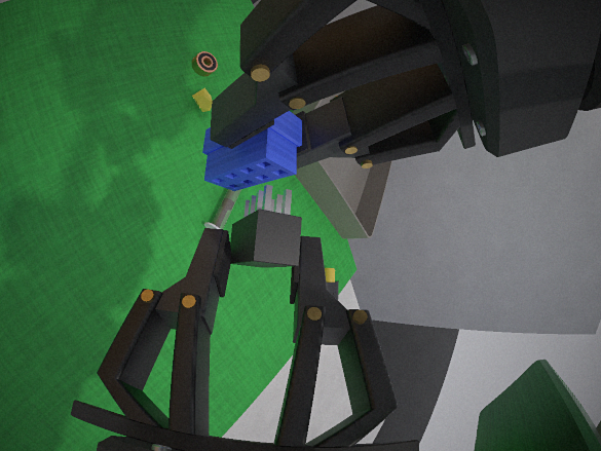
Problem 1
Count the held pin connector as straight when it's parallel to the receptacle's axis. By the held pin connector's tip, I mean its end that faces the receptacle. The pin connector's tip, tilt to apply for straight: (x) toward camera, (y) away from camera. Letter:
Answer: y

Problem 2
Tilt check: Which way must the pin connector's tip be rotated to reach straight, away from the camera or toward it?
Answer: The tip must be rotated 2° away from the camera.

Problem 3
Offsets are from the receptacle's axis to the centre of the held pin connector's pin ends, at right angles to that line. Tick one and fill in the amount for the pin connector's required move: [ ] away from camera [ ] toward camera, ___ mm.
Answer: Toward camera, 13 mm

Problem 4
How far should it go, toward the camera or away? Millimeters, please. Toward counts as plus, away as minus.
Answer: +13 mm

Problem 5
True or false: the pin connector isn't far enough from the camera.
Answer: False

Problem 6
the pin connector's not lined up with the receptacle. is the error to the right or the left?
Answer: to the right

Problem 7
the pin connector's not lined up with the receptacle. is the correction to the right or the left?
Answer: to the left

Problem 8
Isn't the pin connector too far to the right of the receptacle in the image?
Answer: Yes

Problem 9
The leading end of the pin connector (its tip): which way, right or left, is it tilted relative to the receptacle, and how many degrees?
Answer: Right, 3°

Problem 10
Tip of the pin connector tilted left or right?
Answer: Right
